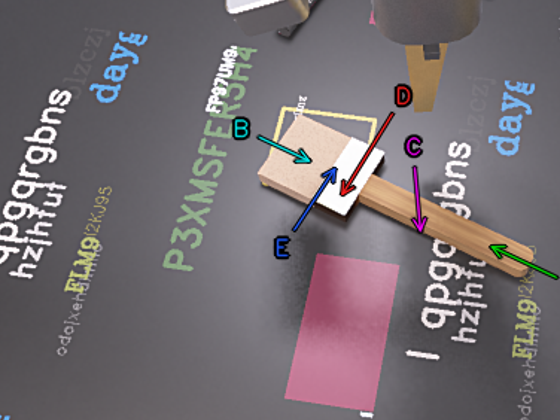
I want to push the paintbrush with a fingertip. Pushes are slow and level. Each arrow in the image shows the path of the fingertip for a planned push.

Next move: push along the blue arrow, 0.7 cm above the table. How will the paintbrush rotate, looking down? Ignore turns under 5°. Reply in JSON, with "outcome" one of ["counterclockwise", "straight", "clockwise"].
{"outcome": "clockwise"}
